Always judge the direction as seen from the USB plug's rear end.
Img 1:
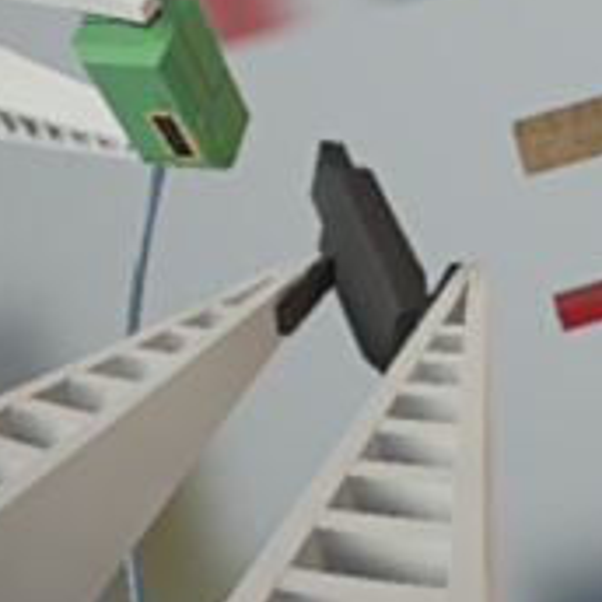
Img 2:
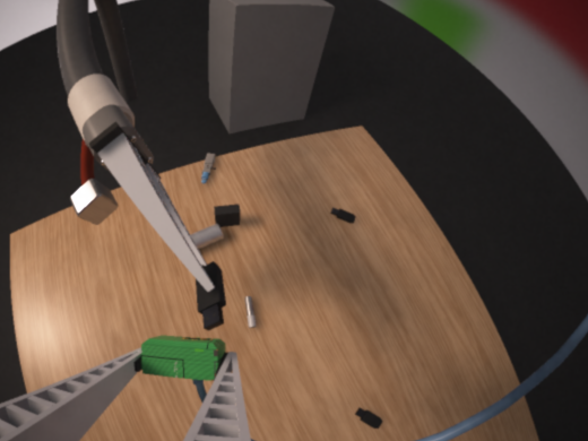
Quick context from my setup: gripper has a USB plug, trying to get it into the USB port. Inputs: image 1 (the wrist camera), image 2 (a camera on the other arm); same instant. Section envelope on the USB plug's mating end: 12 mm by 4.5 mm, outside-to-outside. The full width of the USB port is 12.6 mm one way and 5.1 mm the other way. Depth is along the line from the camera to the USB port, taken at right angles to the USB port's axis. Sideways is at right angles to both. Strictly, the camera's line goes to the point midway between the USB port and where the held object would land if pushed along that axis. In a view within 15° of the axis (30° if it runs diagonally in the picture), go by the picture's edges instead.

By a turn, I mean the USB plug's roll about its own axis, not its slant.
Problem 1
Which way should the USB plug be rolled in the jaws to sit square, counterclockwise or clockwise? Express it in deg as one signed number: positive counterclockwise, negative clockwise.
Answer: +22
